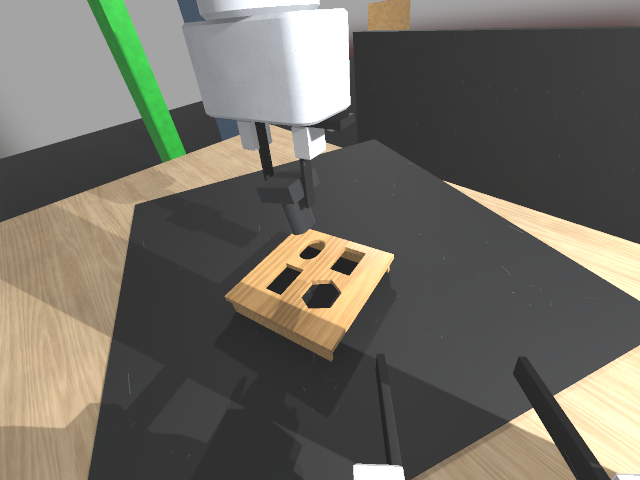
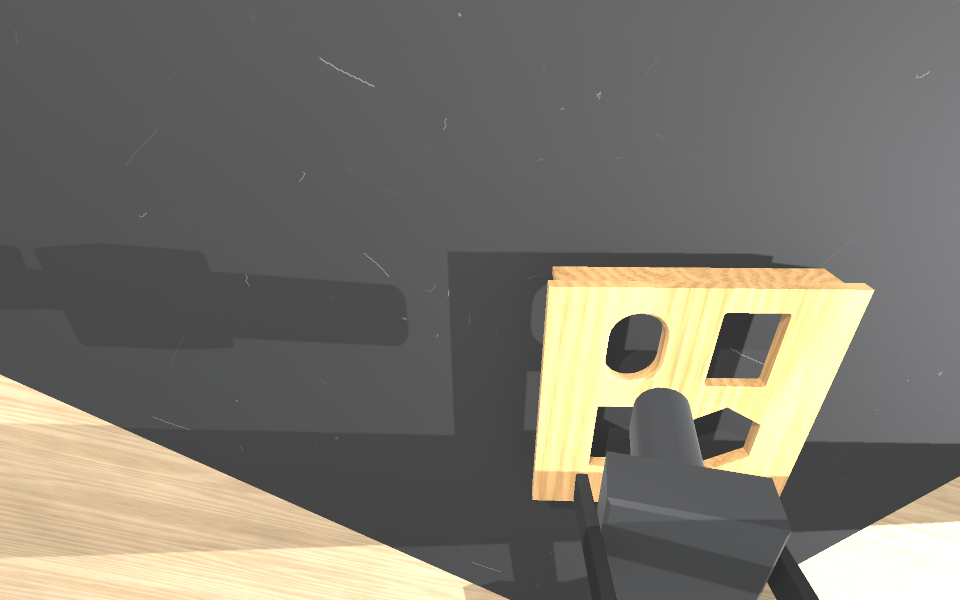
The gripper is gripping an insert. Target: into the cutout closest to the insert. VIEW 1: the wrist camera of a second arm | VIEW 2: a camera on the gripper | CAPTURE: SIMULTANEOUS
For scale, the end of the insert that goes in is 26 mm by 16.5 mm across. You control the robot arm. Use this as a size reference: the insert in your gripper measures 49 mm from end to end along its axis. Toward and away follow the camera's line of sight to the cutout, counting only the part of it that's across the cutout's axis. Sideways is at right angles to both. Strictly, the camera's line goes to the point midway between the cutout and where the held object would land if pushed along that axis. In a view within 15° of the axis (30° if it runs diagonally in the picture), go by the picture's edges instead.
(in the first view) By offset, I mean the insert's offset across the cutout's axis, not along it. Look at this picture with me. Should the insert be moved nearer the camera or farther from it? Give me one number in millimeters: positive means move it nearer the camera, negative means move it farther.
-4.4 mm
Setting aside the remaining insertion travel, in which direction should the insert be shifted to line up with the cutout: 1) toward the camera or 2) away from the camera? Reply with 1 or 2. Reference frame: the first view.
2
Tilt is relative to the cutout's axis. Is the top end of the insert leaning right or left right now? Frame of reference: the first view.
Left
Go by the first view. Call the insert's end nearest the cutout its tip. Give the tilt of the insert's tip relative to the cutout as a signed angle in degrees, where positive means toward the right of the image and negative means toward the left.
+8.4°
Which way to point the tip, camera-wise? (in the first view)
Away from the camera.
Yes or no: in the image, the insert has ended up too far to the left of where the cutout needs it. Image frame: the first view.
Yes
